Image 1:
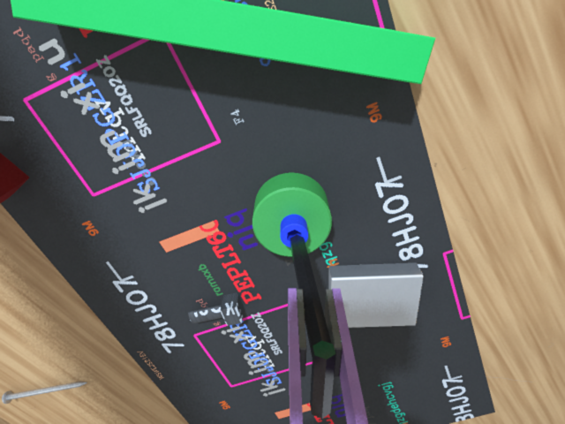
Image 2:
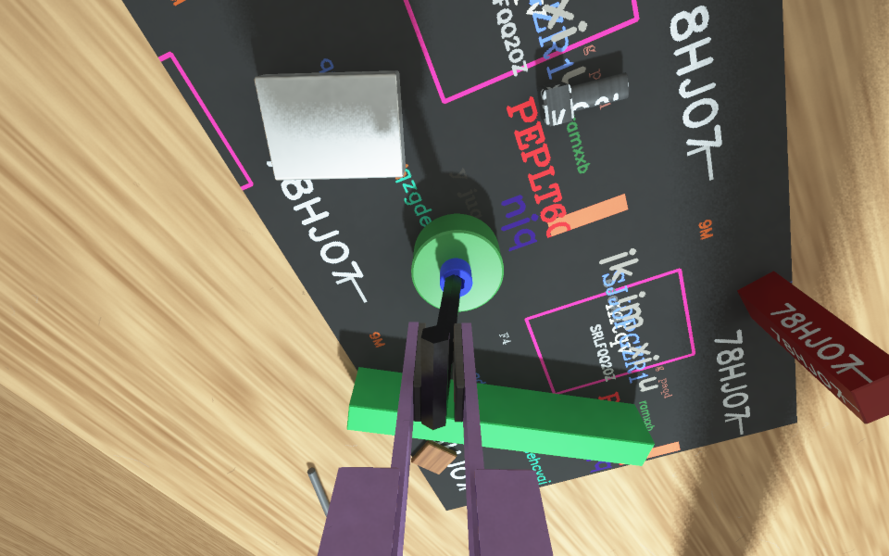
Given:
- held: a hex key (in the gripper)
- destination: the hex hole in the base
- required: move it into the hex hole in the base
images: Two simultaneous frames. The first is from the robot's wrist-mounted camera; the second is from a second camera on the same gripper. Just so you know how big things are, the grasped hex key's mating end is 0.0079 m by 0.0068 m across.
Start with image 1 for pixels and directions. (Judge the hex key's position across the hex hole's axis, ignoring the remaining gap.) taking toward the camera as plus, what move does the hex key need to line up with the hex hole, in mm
+2 mm

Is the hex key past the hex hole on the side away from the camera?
Yes

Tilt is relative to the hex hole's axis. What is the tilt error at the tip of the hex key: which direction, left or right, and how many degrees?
Left, 5°

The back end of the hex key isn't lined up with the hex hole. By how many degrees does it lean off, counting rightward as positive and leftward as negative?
+5°

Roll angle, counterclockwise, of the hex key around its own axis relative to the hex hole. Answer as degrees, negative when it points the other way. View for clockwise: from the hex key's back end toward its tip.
2
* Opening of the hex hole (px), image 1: (294, 236)
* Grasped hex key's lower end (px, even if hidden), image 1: (296, 240)
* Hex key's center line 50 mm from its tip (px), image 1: (312, 309)
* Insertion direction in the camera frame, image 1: [0.00, -0.47, 0.89]
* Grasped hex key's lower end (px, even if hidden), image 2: (453, 282)
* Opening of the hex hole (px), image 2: (456, 283)
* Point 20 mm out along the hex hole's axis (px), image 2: (457, 309)
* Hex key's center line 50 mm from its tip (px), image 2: (442, 356)
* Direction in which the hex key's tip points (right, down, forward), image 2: [0.09, -0.48, 0.87]
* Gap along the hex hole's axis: 1 mm
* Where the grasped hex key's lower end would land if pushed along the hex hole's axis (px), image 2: (453, 280)
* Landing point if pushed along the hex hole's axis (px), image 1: (296, 239)
